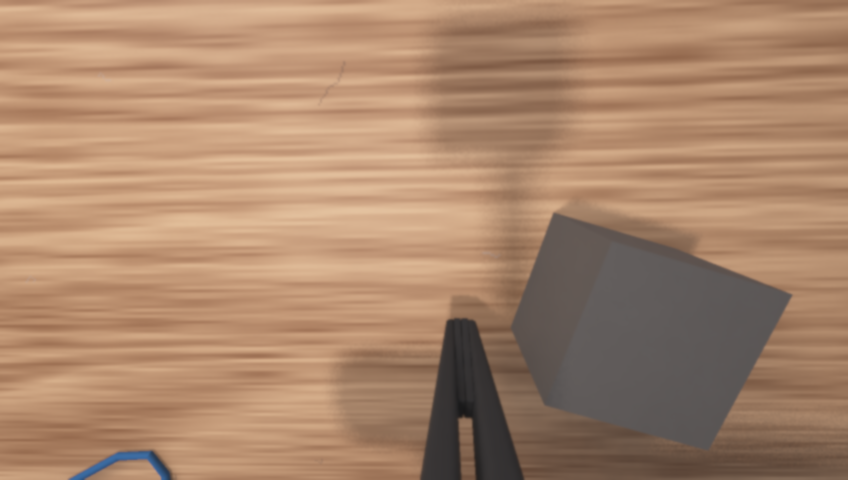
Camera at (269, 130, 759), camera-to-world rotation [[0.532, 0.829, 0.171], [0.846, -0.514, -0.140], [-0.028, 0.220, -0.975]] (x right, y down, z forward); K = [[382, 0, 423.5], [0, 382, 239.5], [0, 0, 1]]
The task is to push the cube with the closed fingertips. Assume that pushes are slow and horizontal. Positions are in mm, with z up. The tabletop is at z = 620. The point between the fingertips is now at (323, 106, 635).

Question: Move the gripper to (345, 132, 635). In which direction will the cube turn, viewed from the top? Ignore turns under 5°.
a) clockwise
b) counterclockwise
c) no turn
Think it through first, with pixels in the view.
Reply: The push goes from (460, 326) to (556, 340).
In the view, it goes mostly right.
The center of mass is at (619, 314). Projected to the push's height, it's at (608, 304).
The push's line passes below the center of mass.
Pushing right, below the center of mass, turns it counterclockwise.
Answer: b

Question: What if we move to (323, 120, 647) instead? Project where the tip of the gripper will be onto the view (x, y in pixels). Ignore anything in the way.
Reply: (500, 320)

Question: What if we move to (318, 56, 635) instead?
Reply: (333, 381)

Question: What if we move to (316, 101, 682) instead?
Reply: (436, 401)
